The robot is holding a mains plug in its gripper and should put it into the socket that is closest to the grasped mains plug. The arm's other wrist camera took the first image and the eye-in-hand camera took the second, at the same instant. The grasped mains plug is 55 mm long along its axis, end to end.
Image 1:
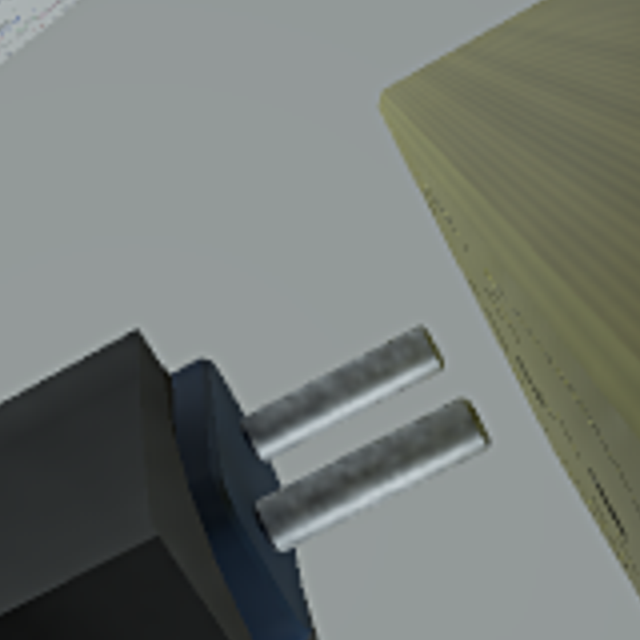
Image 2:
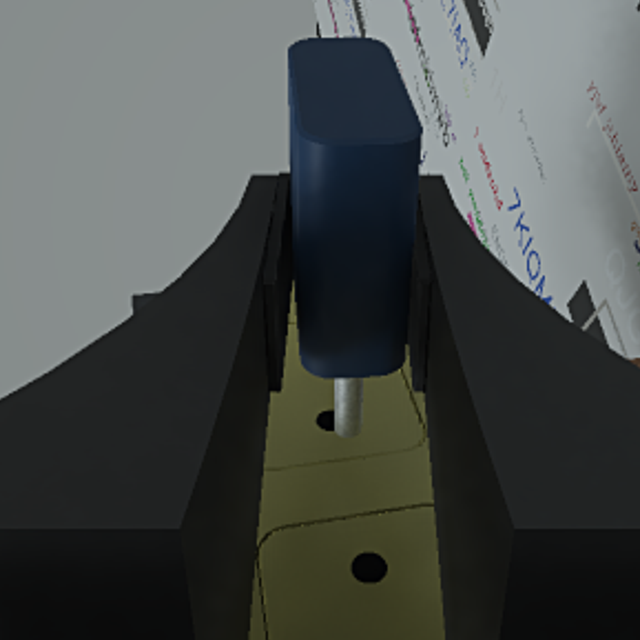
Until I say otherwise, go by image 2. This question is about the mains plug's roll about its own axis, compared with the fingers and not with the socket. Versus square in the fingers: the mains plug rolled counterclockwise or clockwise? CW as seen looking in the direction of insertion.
Counterclockwise

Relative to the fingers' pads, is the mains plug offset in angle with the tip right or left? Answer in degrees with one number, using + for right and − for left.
-1

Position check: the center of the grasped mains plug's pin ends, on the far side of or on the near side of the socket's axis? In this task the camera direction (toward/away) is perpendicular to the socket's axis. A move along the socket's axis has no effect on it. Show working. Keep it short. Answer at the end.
Image 2: tip at [341, 388], socket at [321, 383]
Image 1: tip at [456, 380], socket at [512, 353]
Let g be the gap along the axis, d the offset away from image 2's camera, and s the offset to the right in image 2
s ≈ 3.5 mm
In image 2 it looks -0.8 mm out along the axis: 0.76 g + 0.65 d - 0.01 s = -0.8
In image 1 it looks 4.8 mm out along the axis: 1.0 g + 0.02 d - 0.01 s = 4.8
Solving: g = 5.0 mm, d = -7.0 mm
Answer: Near side

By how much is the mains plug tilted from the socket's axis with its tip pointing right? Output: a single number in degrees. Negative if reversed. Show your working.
Tip at [341, 388]
50 mm back along its center line: [347, 115]
If it were straight, that would be at [342, 110]
The difference has a component of 5.1 px right
At about 7.25 px/mm, that's 5.1 / 7.25 = 0.7 mm
Its back end leans asin(0.7 / 50) = 1° that way, so its tip points left
Answer: -1

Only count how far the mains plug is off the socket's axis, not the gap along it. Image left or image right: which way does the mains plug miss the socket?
Image right

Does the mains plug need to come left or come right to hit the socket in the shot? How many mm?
Left, 3.5 mm

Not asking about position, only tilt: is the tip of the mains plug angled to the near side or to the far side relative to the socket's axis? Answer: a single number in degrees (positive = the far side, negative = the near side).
2

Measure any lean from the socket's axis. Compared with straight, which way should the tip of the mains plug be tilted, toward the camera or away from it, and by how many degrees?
Toward the camera, 2°

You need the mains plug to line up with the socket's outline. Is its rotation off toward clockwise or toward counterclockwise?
It's off toward clockwise.
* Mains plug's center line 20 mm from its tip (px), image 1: [234, 494]
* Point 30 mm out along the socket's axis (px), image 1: [199, 512]
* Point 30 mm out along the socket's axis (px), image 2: [319, 238]
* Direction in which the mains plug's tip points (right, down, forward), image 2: [-0.02, 0.85, 0.52]
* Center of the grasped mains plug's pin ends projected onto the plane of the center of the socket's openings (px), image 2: [341, 410]
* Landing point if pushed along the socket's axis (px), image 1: [513, 351]

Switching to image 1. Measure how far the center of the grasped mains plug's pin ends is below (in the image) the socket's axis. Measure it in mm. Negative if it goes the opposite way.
-0.1

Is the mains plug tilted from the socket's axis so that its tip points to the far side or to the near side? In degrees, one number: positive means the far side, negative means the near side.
2

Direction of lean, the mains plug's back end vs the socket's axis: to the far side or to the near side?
Near side
